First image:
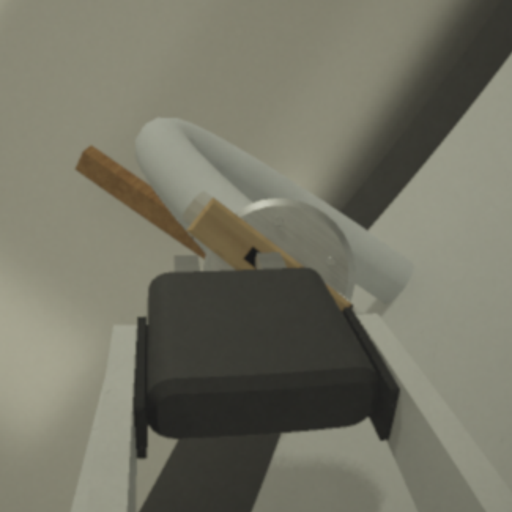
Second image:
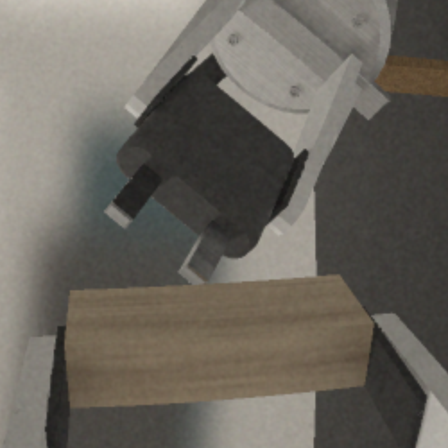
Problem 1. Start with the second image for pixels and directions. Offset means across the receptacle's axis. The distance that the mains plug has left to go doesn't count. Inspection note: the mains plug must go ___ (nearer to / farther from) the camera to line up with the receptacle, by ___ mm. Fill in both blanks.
Farther from, 9 mm
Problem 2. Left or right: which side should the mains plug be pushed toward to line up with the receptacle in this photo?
right
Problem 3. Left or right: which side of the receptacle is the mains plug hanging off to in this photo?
left
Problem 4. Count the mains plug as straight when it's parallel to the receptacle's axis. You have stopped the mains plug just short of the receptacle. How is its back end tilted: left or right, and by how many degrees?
Right, 29°
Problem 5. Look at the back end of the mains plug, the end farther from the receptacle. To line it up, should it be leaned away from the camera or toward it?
Away
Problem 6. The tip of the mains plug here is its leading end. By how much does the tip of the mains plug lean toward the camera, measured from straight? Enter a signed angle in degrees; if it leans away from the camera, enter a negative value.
-7°
